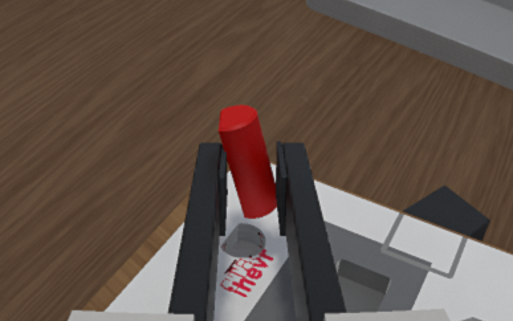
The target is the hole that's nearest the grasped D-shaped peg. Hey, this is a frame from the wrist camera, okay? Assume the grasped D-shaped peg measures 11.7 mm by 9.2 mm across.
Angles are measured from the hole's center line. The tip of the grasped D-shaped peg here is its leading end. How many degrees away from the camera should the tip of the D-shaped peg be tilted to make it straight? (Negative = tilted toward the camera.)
9°
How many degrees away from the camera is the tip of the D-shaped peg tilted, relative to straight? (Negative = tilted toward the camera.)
-9°
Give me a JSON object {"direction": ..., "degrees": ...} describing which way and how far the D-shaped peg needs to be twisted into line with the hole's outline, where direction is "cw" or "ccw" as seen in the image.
{"direction": "cw", "degrees": 29}
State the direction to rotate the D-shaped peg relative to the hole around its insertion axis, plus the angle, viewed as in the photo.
clockwise, 29°
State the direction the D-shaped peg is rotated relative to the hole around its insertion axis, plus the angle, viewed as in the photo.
counterclockwise, 29°
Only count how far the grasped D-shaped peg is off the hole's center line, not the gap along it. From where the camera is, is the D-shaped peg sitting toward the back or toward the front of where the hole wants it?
front
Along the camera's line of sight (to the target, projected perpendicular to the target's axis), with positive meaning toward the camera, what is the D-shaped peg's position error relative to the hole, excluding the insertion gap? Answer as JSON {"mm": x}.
{"mm": 3.7}
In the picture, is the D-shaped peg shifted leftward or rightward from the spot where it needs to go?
It's shifted rightward.
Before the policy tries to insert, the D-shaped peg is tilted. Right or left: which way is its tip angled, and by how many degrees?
Right, 16 degrees
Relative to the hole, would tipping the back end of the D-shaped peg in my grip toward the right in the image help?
Yes
